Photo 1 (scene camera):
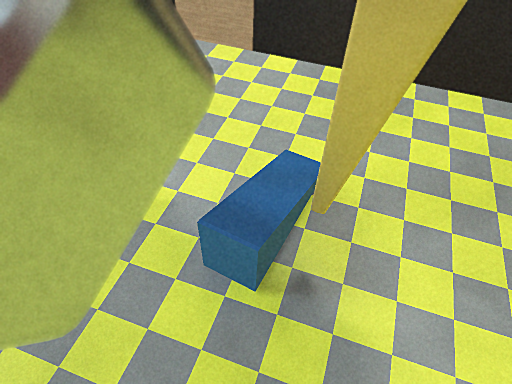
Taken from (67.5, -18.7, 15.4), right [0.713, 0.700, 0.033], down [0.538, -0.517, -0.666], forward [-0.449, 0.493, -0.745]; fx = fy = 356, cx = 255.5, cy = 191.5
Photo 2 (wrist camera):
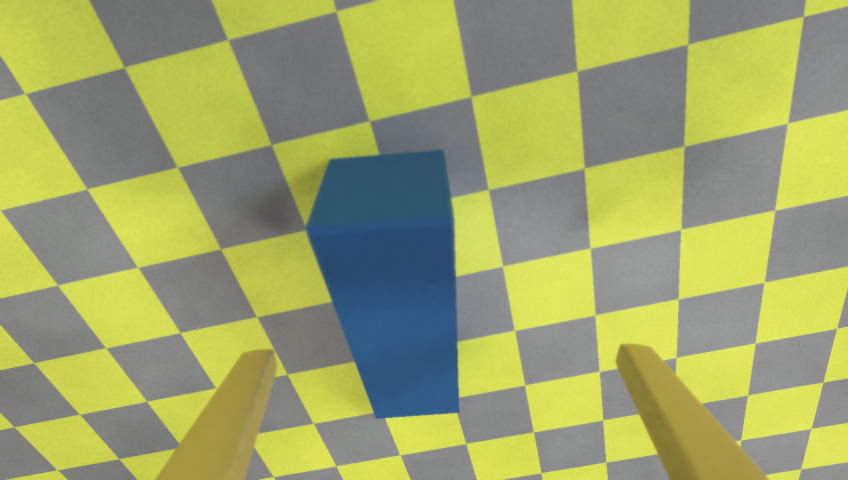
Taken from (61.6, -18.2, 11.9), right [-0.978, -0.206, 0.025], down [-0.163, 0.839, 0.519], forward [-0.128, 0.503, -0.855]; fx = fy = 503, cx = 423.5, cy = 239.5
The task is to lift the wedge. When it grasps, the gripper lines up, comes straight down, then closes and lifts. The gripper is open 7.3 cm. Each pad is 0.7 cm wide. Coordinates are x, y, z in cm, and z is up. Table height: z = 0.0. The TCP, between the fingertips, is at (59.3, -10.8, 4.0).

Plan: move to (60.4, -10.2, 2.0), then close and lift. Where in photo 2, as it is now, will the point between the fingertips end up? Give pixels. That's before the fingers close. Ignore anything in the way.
(394, 309)

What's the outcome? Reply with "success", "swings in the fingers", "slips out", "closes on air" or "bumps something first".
success
